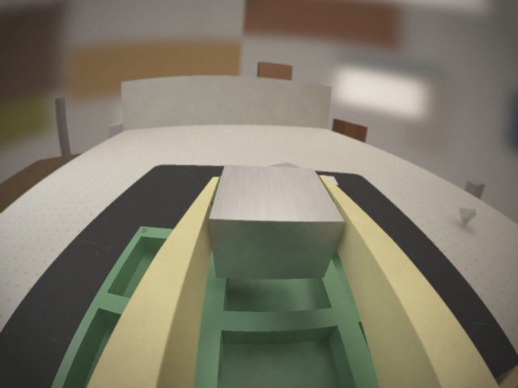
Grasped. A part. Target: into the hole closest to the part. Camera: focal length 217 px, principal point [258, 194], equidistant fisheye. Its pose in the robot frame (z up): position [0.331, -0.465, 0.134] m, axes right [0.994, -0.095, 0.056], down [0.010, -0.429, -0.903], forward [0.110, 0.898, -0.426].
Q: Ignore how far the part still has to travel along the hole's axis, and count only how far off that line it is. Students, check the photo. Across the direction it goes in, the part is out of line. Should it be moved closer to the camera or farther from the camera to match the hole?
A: Closer
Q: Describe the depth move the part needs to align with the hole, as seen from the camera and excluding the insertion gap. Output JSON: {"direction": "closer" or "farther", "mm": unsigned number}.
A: {"direction": "closer", "mm": 4}
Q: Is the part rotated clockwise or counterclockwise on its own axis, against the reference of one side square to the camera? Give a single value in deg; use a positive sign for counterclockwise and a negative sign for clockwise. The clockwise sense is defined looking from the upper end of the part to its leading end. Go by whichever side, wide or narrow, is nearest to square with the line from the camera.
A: 7.5
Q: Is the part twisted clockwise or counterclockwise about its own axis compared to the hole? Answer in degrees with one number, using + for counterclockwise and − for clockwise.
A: -0.3
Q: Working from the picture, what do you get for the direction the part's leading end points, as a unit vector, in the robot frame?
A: [0.01, 0.08, -1.00]
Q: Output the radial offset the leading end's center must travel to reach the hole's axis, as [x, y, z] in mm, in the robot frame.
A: [4.8, -4.8, 0.0]
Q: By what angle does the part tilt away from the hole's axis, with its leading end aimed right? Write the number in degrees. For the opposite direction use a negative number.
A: -0.4
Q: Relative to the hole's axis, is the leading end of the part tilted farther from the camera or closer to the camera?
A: farther
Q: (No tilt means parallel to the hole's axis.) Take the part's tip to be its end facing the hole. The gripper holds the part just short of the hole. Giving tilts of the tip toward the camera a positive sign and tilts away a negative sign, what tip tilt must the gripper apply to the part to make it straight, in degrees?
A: +4.5°
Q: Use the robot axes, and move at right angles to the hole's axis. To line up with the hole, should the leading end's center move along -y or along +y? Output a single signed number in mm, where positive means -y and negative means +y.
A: 5
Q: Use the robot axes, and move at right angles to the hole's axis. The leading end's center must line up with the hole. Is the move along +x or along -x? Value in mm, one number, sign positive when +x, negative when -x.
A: 5
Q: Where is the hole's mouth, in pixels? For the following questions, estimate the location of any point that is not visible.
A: [274, 272]
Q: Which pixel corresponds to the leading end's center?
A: [268, 242]
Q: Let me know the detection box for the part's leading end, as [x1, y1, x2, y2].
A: [215, 214, 323, 277]
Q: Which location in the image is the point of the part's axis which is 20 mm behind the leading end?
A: [271, 213]
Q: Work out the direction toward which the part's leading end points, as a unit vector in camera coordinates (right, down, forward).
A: [-0.05, 0.87, 0.50]
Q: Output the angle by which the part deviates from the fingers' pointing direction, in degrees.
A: 90.1
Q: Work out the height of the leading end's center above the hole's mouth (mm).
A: 20
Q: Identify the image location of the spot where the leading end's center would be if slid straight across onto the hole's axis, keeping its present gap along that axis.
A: [278, 247]
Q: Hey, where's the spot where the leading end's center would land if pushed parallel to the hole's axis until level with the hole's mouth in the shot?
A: [265, 267]
